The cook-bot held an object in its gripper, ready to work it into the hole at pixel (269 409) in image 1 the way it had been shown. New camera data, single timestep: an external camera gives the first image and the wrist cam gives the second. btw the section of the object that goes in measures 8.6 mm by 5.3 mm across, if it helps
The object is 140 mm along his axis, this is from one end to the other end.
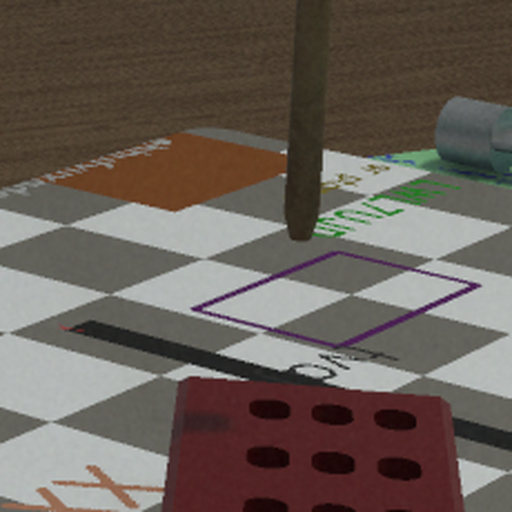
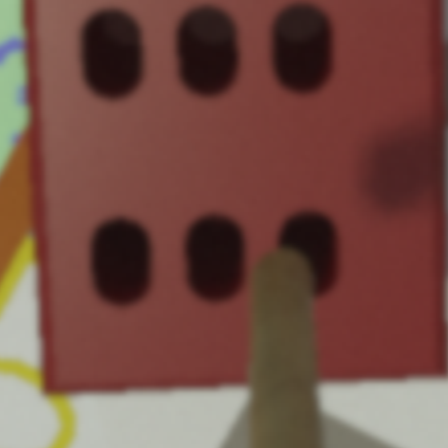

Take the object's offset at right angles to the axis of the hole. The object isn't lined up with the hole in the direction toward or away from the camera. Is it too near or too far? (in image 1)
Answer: Too near
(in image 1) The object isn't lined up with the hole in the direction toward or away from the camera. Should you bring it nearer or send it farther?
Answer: Farther
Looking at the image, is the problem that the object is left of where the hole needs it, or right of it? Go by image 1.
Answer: It's right of it.
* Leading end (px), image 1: (300, 236)
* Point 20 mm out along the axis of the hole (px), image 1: (277, 287)
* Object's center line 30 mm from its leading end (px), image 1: (311, 46)
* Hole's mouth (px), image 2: (308, 254)
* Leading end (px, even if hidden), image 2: (281, 284)
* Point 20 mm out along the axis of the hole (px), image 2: (313, 306)
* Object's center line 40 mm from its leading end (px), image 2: (285, 425)
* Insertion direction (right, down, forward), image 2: [-0.10, -0.18, 0.98]
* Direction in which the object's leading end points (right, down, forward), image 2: [-0.10, -0.18, 0.98]
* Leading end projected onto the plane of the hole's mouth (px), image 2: (278, 208)
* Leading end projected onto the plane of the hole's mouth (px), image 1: (288, 421)
